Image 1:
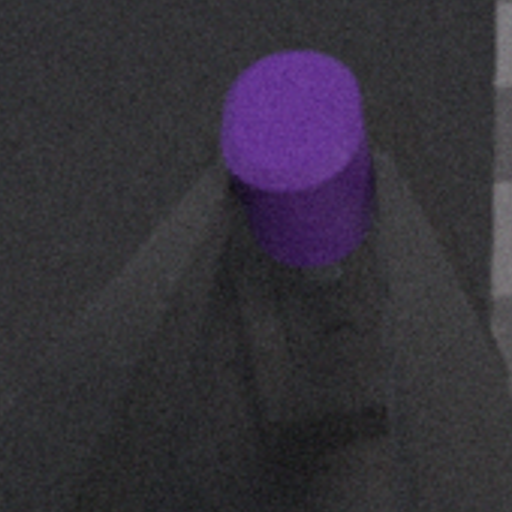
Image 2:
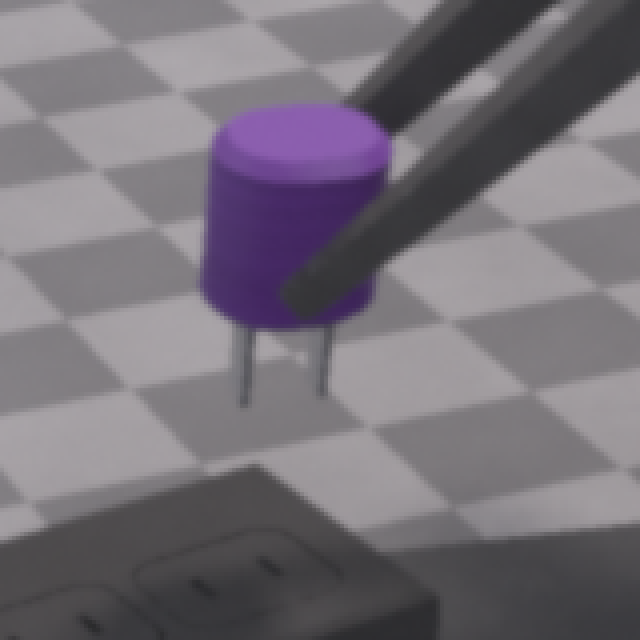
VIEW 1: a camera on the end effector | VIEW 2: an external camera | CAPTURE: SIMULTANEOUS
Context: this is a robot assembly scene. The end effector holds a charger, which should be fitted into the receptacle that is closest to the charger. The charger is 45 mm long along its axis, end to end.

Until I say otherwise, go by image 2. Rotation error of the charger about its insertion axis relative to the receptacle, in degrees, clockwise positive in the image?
+14.0
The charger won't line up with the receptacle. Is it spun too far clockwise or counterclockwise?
It's spun 14.0° too far clockwise.
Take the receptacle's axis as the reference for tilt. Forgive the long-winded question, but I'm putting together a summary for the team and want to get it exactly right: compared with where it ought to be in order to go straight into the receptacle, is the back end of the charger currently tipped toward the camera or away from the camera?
Toward
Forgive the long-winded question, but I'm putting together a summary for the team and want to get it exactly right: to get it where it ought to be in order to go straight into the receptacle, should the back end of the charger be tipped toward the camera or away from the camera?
Away
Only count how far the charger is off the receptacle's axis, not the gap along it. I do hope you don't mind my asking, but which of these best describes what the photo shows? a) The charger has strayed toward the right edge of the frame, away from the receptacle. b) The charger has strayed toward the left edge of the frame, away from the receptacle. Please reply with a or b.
a
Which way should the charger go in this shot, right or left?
It should go left.
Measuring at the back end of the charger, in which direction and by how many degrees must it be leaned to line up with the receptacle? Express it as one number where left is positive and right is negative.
+4.7°
